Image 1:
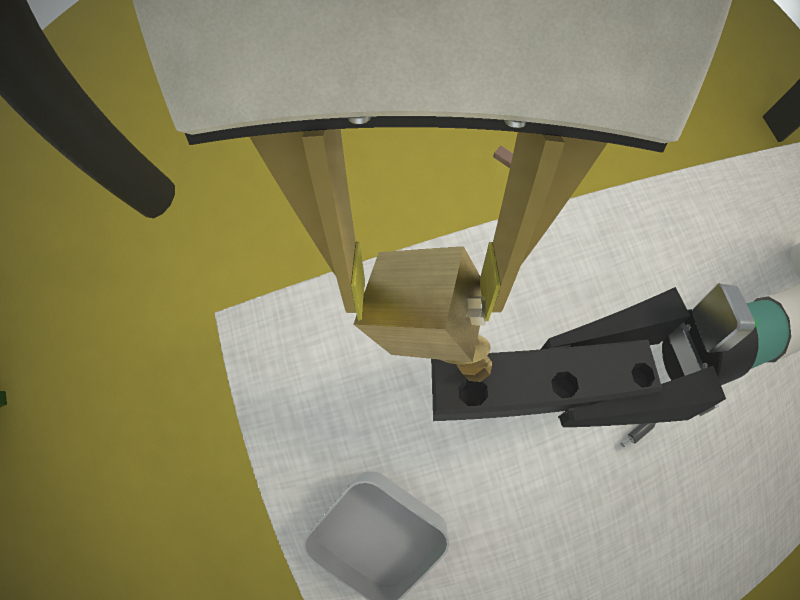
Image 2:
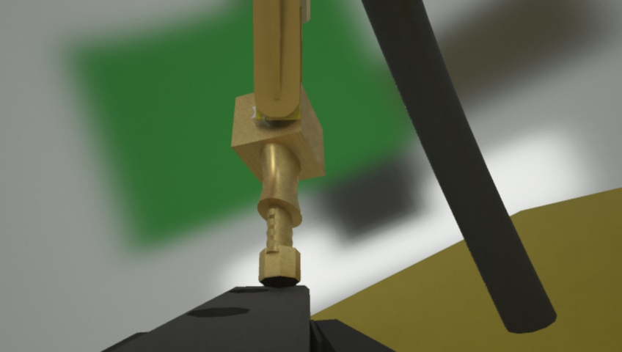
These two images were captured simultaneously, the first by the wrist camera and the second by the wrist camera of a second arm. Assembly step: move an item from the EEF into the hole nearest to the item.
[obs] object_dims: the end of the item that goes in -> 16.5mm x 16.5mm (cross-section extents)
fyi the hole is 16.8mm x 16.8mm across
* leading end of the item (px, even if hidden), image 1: (478, 368)
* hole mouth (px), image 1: (473, 392)
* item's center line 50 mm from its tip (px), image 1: (447, 332)
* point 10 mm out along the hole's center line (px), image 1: (474, 386)
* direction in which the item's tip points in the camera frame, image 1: [0.45, 0.50, 0.74]
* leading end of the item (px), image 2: (279, 282)
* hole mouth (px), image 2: (249, 290)
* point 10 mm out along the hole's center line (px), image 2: (249, 266)
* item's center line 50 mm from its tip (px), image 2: (280, 180)
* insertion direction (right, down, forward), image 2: [0.02, 0.98, -0.18]
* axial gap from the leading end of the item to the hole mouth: 3.5 mm
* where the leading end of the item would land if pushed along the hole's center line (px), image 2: (279, 290)
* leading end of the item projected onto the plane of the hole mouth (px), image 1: (477, 370)

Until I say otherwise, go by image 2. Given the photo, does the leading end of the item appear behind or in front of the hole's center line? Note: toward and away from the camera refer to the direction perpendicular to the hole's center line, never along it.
in front

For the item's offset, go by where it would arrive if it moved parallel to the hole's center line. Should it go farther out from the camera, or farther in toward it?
Farther out from the camera, 5.1 mm.

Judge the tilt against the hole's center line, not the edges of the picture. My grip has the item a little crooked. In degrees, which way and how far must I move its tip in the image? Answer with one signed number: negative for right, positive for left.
-2°

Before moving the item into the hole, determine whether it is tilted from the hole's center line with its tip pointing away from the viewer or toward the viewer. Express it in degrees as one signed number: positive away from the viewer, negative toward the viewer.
-22

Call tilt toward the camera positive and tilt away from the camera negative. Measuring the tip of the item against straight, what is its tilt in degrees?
+22°
